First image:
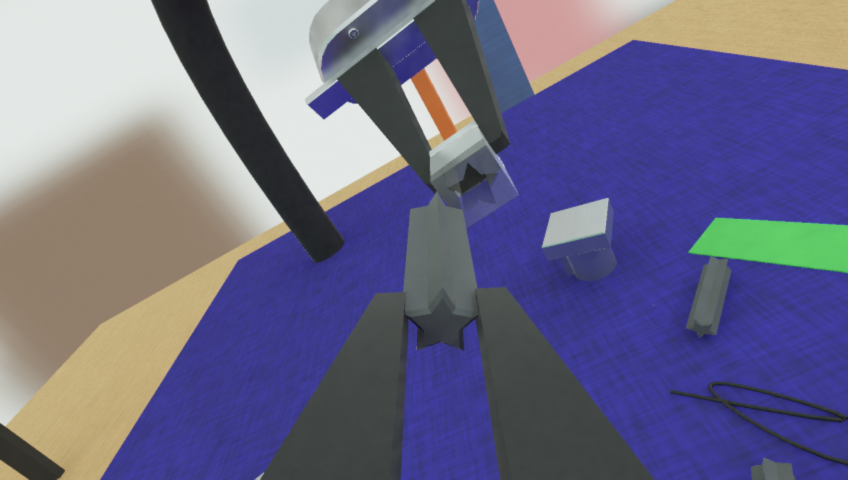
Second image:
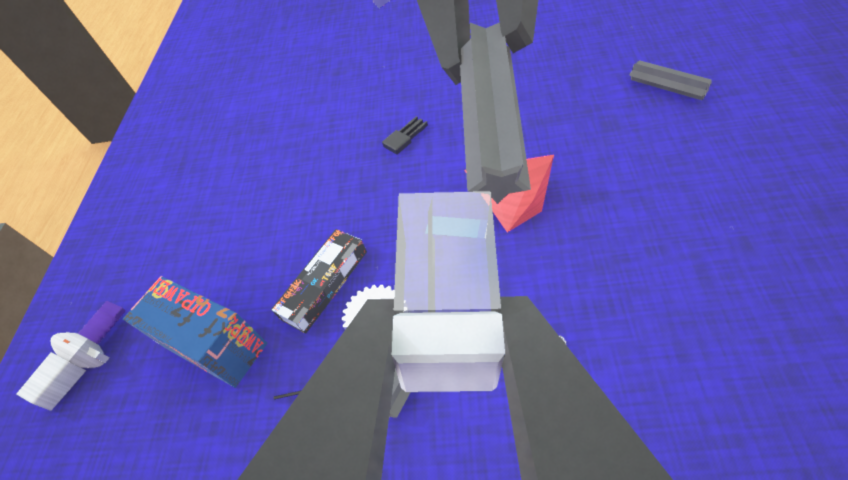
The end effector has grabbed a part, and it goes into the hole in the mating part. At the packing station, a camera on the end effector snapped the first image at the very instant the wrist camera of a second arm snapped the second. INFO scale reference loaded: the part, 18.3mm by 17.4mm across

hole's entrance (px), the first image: [475, 188]
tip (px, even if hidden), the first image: [436, 216]
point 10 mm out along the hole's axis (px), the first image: [477, 198]
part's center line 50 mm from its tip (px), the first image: [439, 286]
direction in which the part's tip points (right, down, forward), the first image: [0.00, -0.43, 0.90]
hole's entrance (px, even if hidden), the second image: [445, 218]
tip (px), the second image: [500, 186]
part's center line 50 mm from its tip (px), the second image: [488, 72]
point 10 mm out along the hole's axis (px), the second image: [444, 191]
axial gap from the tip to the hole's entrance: 9.0 mm
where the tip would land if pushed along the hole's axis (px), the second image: [502, 211]
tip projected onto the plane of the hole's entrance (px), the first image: [435, 207]
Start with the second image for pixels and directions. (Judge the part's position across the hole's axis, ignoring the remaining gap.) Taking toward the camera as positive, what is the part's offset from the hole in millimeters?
1.3 mm
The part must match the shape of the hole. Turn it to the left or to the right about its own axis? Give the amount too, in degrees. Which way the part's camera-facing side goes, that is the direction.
right, 18°
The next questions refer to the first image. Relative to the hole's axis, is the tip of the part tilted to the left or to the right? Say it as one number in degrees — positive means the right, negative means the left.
0
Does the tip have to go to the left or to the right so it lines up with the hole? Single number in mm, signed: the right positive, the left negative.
15.3
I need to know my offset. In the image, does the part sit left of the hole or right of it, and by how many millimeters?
Left of it, 15.3 mm
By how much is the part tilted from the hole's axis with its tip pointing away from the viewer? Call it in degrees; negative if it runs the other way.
1
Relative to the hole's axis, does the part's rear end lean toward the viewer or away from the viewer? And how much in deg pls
toward, 1°
